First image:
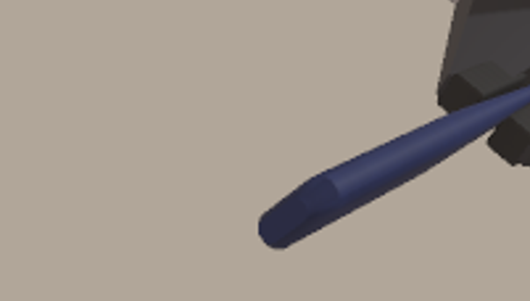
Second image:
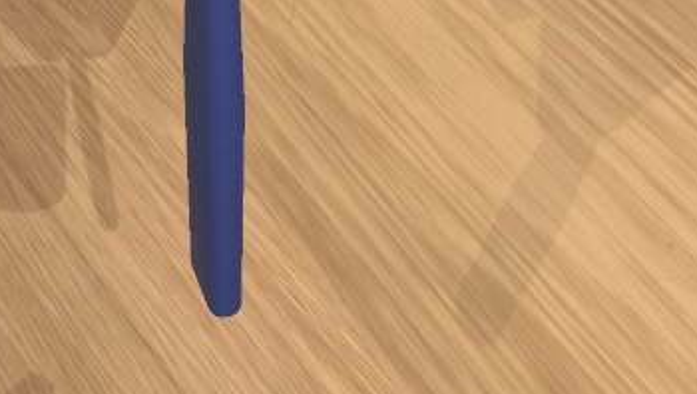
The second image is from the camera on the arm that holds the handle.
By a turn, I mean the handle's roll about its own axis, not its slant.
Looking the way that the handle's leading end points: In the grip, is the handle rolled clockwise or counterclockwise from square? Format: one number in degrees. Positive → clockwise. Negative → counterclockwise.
-17.6
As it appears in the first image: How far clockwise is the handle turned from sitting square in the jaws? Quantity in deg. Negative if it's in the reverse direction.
17.6
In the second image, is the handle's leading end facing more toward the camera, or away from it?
Away
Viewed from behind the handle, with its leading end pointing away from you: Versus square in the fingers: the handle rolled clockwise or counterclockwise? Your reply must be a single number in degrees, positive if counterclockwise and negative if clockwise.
17.6
